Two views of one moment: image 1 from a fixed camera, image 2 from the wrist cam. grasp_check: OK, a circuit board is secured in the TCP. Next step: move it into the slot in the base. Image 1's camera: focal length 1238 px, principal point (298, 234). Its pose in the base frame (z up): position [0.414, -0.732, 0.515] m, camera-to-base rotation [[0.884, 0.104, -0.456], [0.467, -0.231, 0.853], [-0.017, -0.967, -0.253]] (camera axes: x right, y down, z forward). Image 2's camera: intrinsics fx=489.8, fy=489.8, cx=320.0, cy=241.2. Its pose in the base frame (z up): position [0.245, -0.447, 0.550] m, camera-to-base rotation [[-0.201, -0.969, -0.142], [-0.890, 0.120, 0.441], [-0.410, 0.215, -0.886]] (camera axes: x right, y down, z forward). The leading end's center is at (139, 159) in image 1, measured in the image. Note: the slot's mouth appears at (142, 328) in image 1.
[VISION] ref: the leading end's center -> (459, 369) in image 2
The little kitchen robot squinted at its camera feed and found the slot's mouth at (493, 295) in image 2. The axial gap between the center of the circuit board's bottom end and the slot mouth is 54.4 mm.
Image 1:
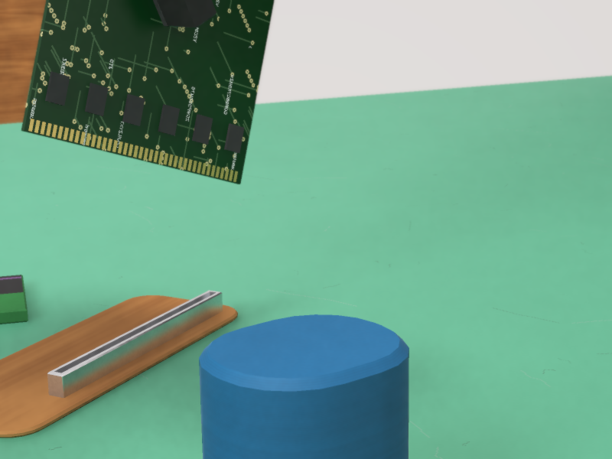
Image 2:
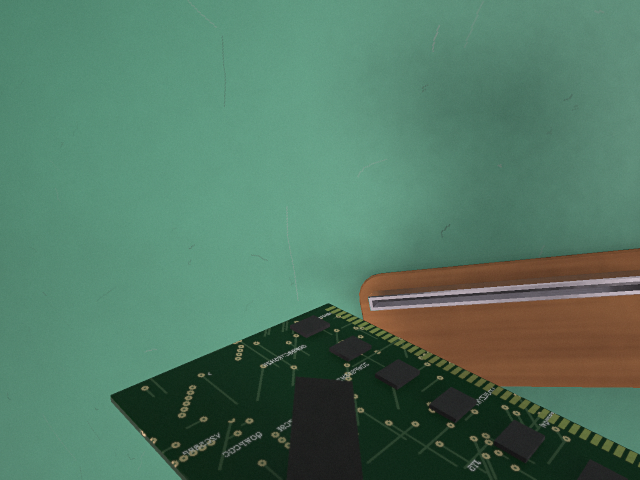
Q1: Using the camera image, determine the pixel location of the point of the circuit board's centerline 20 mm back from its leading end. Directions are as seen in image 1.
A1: (150, 96)

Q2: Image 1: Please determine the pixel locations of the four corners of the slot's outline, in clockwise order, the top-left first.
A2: (55, 370), (208, 292), (215, 293), (63, 371)

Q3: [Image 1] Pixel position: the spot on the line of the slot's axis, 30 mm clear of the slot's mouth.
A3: (138, 237)

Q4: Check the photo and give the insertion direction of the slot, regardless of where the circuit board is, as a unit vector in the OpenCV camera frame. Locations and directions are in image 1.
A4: [0.02, 0.97, 0.25]

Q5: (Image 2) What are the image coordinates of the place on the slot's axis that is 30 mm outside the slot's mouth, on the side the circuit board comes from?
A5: (483, 329)

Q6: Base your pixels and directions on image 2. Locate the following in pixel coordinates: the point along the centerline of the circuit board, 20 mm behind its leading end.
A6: (410, 406)

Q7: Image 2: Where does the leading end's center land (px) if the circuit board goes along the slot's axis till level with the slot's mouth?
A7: (485, 296)

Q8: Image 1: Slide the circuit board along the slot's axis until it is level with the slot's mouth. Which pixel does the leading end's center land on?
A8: (147, 325)

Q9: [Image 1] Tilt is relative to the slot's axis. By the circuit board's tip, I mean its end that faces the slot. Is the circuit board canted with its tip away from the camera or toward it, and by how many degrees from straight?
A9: Tip toward the camera, 15°

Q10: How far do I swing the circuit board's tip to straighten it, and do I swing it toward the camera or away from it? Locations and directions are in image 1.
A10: 15°, away from the camera

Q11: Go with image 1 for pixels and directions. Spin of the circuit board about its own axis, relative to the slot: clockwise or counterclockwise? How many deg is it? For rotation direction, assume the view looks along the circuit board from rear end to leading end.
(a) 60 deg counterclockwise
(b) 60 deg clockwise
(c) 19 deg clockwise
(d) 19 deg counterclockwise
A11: c

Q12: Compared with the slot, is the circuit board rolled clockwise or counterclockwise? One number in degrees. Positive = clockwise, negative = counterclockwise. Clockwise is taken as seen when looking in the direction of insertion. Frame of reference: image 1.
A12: 19

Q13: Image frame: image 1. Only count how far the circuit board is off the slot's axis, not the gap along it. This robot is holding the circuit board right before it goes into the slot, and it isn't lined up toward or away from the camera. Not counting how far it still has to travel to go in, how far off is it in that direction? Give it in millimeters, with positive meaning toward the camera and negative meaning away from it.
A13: -2 mm

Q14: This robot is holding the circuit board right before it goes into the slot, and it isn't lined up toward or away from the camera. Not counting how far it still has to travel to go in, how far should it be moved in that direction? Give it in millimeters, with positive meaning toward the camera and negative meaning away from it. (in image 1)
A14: +2 mm

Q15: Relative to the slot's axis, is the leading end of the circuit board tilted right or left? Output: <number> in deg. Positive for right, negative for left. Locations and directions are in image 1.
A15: -13

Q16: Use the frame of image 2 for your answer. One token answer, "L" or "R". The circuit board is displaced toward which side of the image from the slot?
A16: L

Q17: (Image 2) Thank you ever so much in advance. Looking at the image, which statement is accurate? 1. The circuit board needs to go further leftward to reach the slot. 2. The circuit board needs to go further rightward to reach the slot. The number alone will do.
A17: 2
